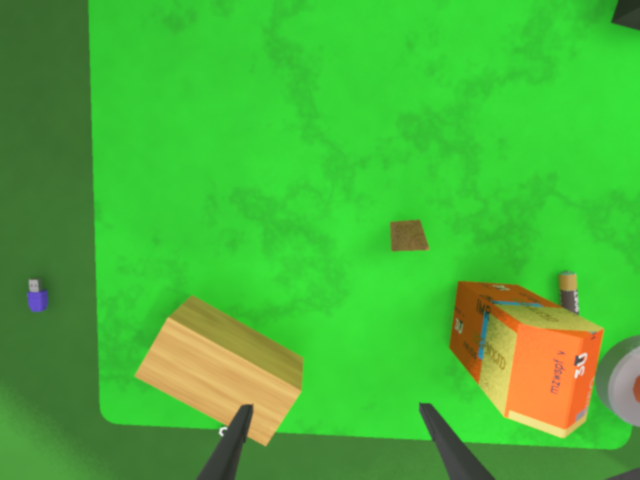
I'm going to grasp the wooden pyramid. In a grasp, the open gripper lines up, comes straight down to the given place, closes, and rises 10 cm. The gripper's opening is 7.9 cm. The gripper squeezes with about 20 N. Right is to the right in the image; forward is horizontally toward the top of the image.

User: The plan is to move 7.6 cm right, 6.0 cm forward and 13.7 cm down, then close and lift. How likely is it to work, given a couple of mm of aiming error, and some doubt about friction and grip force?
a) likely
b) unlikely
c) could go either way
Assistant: a
